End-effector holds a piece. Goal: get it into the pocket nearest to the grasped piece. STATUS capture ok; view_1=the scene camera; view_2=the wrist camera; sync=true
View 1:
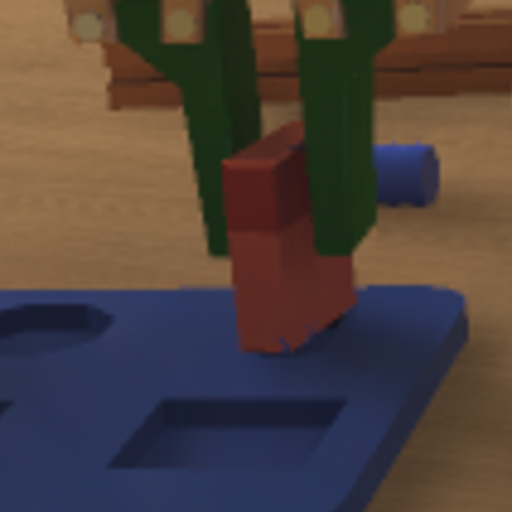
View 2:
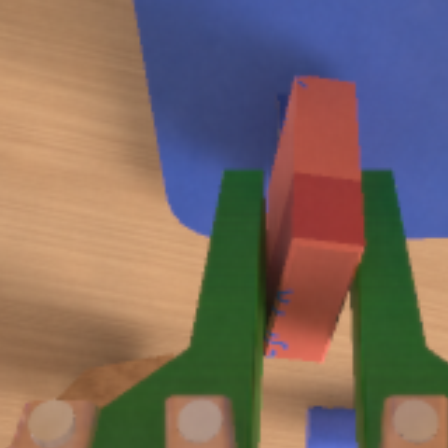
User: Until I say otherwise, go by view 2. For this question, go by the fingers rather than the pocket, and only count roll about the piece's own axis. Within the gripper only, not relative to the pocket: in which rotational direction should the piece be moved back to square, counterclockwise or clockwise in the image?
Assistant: Counterclockwise

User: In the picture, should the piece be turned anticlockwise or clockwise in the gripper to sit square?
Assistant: anticlockwise

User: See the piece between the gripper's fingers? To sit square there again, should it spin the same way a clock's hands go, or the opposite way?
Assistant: It should spin the opposite way to a clock's hands, by 11°.

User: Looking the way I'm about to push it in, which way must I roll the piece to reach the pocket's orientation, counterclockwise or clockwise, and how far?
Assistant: Counterclockwise, 12°.

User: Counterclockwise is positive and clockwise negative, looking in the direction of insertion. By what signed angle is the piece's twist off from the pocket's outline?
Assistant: -12°

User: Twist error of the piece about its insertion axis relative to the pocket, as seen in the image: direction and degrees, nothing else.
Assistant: clockwise 12°

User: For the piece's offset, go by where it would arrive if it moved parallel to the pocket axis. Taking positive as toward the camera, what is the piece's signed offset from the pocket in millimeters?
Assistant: +5.2 mm

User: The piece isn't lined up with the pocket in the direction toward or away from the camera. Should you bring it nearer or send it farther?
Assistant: Farther
